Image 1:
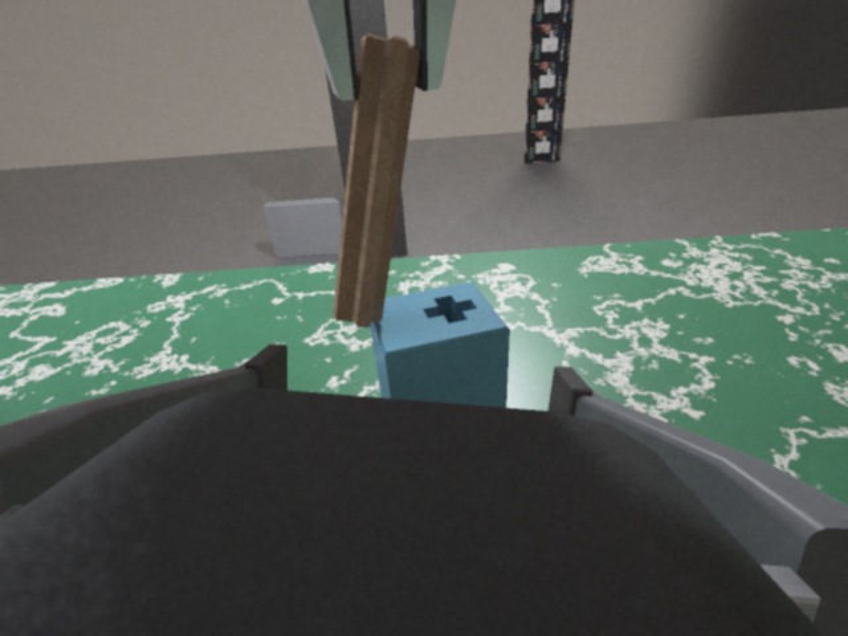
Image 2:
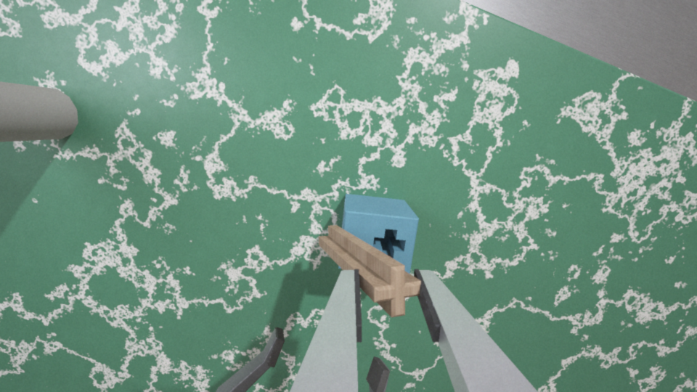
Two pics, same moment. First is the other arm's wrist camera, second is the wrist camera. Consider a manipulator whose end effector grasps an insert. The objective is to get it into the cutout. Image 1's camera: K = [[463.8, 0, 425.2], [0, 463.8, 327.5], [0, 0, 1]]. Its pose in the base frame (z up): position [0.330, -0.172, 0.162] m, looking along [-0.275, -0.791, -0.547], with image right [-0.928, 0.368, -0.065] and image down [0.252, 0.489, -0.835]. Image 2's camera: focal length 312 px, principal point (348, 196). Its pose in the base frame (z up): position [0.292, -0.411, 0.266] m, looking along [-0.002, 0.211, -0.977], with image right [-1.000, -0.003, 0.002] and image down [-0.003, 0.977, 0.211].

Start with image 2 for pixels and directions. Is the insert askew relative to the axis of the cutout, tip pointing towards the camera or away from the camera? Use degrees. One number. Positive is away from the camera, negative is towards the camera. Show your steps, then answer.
Tip at (332, 239)
50 mm back along its center line: (355, 257)
If it were straight, that would be at (327, 271)
The difference has a component of 8.8 px towards the camera
At about 1.74 px/mm, that's 8.8 / 1.74 = 5.1 mm
Its rear end leans asin(5.1 / 50) = 6° that way, so its tip points away from the camera
Final answer: 6
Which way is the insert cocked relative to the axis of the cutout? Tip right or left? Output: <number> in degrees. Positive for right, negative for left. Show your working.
Tip at (332, 239)
50 mm back along its center line: (355, 257)
If it were straight, that would be at (327, 271)
The difference has a component of 29.0 px right
At about 1.86 px/mm, that's 29.0 / 1.86 = 15.6 mm
Its rear end leans asin(15.6 / 50) = 18° that way, so its tip points left
Final answer: -18
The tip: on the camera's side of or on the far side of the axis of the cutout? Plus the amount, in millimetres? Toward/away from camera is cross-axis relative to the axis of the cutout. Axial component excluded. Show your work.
Image 2: tip at (332, 239), cutout at (389, 244)
Image 1: tip at (357, 320), cutout at (450, 308)
Let g be the gap along the axis, d the offset away from image 2's camera, and s the offset to the right in image 2
s ≈ -39.0 mm
In image 2 it looks -15.9 mm out along the axis: 0.38 g + 0.9 d + 0.21 s = -15.9
In image 1 it looks -3.1 mm out along the axis: 0.86 g - 0.45 d + 0.26 s = -3.1
Solving: g = 3.0 mm, d = -9.8 mm
Final answer: 9.8 mm to the camera's side
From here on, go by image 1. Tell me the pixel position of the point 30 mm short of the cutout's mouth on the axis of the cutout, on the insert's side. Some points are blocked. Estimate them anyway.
(447, 244)
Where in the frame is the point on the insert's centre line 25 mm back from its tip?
(364, 261)
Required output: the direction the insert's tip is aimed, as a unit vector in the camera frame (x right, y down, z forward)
[-0.16, 0.93, 0.33]
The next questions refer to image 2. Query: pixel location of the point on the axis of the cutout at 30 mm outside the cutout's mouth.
(395, 262)
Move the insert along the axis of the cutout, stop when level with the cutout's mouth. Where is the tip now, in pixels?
(332, 237)
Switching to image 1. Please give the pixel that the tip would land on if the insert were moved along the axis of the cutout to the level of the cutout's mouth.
(358, 326)
